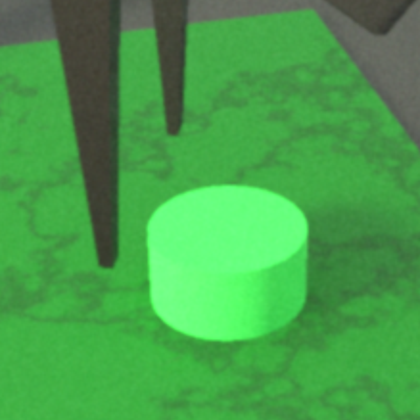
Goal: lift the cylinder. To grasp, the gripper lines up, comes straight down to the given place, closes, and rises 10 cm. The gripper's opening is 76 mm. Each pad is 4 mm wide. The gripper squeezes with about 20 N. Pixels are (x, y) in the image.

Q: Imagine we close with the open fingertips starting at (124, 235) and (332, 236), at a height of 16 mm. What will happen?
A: It's held firmly, and lifts cleanly.
